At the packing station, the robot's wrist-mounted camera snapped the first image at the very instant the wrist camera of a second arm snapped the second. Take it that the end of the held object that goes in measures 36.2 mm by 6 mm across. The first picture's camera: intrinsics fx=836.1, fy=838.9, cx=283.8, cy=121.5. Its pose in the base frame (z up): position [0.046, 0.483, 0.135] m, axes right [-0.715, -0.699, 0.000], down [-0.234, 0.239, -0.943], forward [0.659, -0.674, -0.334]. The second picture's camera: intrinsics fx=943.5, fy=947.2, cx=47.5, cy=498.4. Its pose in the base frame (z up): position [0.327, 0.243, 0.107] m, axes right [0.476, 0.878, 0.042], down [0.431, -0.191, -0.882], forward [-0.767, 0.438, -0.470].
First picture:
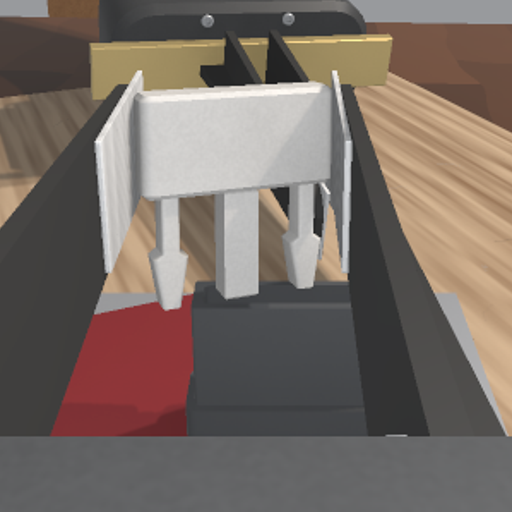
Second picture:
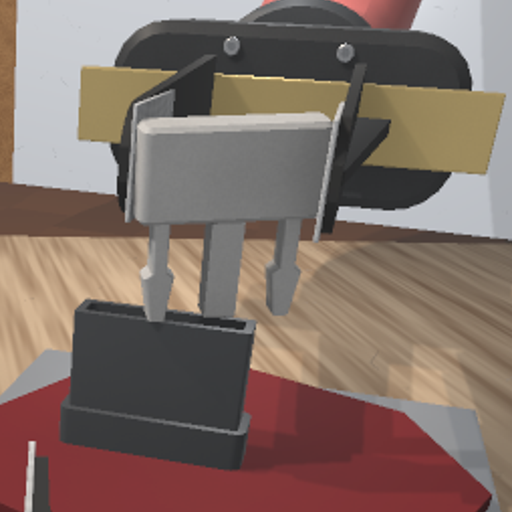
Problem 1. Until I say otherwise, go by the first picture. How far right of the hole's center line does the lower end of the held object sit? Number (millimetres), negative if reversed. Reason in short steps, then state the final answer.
Leading end at (236, 292), hole at (291, 294)
Gap along the axis ≈ 1.6 mm
Pushed straight in, it lands at (237, 299)
Its miss has a component of 54.5 px left
Scale that way ≈ 4.77 px/mm
Offset = 54.5 / 4.77 = 11.4 mm
=> -11.4
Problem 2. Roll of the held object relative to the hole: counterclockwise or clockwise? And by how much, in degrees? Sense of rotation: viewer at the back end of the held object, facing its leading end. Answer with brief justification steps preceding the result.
Across its leading end, its midline runs from (160, 304) to (308, 281)
Matched to the hole, that would run from (158, 292) to (315, 293)
So it's rolled about 23° counterclockwise
=> Counterclockwise, 23 degrees
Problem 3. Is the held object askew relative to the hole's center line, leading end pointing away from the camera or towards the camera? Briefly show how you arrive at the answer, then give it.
If it were straight, the held object would be seen about 59° from end-on
It's seen about 68° from end-on
Its back end leans 68 - 59 = 9° away from the camera, so its leading end points towards the camera
=> Towards
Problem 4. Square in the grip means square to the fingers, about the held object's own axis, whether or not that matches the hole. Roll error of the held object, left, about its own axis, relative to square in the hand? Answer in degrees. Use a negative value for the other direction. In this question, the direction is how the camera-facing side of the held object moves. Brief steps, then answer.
Across its leading end, its midline runs from (160, 304) to (308, 281)
Square in the fingers, that would run from (158, 292) to (315, 293)
So it's rolled about 23° right
=> -23
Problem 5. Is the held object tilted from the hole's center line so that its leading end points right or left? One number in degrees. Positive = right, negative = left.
0
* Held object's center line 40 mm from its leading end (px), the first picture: (235, 102)
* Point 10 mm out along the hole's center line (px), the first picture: (291, 251)
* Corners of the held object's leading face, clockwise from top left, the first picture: (156, 299), (302, 277), (314, 286), (164, 310)
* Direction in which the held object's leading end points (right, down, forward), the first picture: [0.00, 0.98, 0.19]
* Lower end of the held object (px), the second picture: (215, 312)
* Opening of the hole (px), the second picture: (165, 315)
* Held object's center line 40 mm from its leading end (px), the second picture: (234, 133)
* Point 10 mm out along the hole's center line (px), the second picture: (169, 272)
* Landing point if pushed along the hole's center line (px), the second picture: (215, 319)
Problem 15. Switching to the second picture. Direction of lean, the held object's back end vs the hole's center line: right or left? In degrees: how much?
Left, 1 degree
